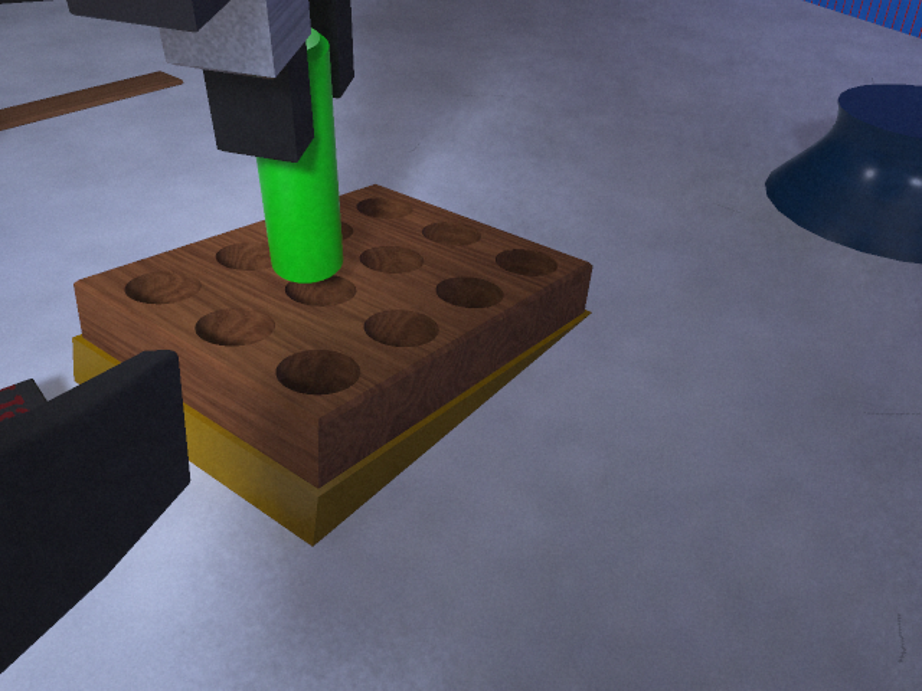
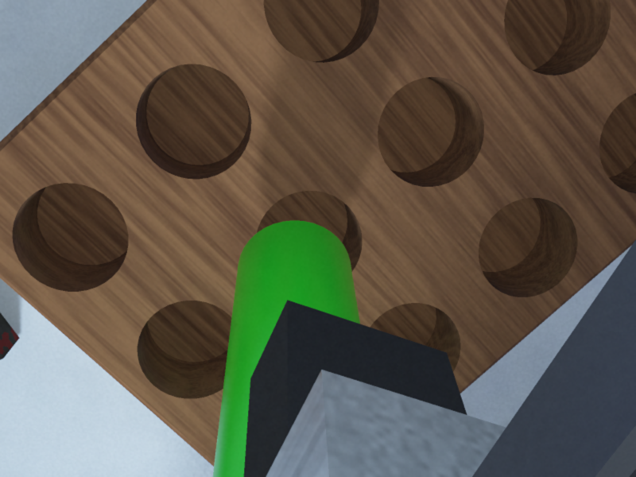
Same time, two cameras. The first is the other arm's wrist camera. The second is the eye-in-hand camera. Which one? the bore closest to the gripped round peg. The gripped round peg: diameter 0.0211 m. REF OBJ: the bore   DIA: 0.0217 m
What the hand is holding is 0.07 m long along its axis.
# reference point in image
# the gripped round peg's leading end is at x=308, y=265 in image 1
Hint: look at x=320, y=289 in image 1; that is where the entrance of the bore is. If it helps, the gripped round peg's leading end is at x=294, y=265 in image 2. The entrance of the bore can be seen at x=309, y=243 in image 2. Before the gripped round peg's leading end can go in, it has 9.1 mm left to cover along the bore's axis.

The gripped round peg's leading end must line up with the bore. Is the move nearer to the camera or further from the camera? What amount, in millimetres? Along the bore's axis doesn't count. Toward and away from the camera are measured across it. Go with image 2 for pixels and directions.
0.5 mm nearer
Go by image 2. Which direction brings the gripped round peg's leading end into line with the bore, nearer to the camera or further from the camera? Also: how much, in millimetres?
0.5 mm nearer
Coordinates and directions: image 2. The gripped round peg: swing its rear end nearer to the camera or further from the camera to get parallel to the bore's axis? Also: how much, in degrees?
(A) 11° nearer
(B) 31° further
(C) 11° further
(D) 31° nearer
A
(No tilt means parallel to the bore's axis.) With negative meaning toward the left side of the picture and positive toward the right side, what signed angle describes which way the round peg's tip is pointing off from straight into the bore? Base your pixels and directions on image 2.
+9°
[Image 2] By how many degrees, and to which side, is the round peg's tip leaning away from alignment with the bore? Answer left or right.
9 degrees, right
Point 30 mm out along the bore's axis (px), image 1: x=320, y=196
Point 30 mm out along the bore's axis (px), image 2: x=329, y=290
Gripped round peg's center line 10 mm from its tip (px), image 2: x=295, y=293
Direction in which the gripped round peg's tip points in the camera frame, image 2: [-0.04, -0.46, 0.89]
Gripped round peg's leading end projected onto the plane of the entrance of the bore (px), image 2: x=290, y=253
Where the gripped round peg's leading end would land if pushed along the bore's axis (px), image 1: x=308, y=292
